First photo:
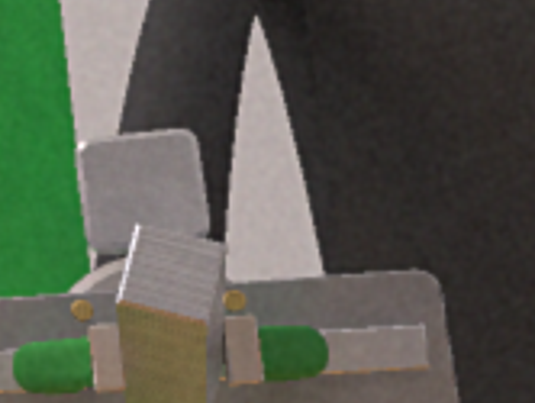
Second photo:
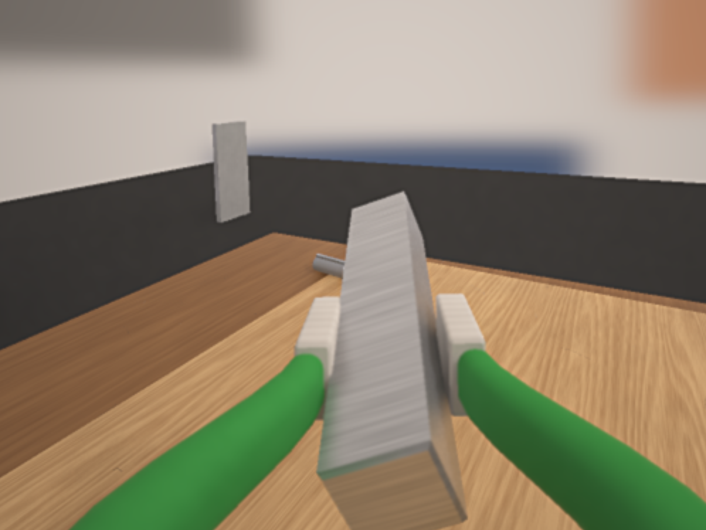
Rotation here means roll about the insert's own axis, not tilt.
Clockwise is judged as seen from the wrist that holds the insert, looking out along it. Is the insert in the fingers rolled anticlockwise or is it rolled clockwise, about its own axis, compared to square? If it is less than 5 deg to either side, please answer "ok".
anticlockwise

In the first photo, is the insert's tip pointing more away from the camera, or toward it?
toward

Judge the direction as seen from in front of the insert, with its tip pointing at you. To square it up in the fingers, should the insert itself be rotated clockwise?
no

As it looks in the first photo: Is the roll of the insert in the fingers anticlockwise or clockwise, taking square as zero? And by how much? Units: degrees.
20 deg clockwise
